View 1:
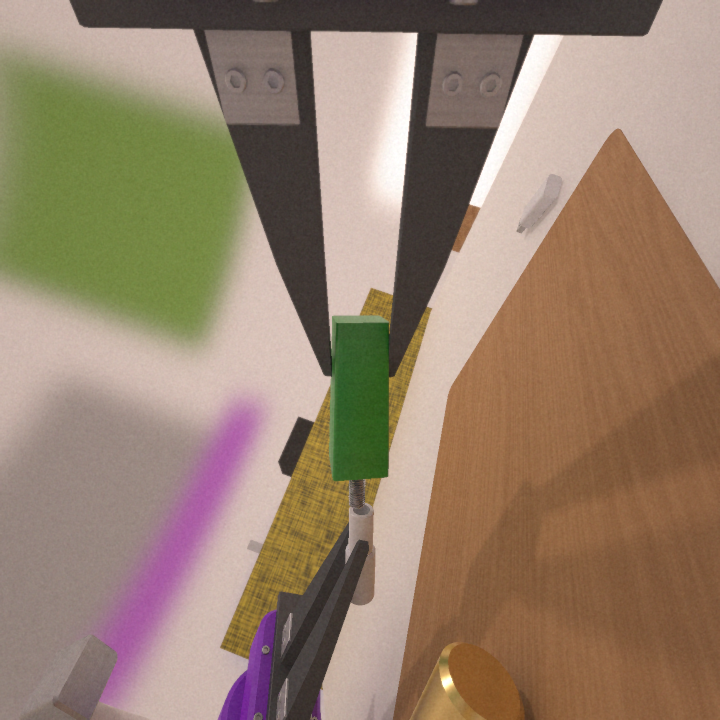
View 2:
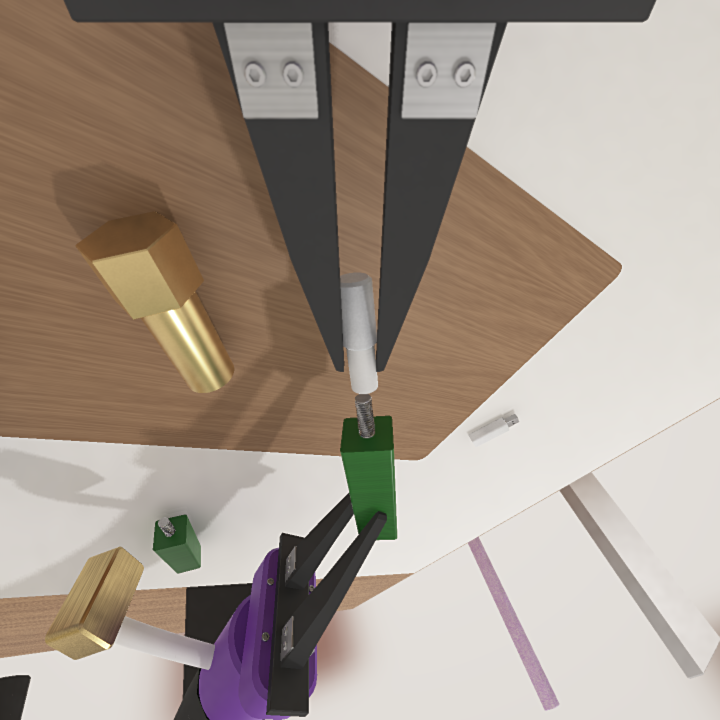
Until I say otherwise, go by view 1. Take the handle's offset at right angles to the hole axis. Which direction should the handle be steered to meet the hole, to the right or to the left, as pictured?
It should be steered to the right.

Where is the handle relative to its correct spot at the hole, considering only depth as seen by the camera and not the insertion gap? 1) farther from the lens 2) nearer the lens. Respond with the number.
2

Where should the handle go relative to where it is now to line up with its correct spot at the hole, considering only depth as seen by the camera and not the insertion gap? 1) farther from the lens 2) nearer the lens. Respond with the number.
1
